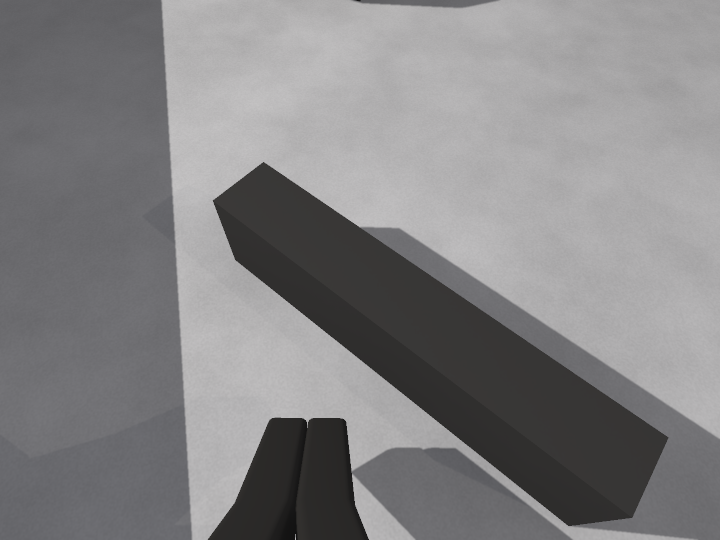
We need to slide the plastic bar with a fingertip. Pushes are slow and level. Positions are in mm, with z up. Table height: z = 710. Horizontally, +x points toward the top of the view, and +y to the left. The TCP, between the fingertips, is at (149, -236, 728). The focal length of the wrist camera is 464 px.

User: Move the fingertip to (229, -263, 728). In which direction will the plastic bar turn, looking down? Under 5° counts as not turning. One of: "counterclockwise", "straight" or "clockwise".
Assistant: clockwise

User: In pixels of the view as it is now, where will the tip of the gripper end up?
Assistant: (404, 189)

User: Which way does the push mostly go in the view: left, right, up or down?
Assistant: up

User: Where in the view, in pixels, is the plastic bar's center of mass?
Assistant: (403, 328)

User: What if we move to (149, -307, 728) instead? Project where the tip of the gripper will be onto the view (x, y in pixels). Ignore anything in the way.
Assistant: (597, 439)
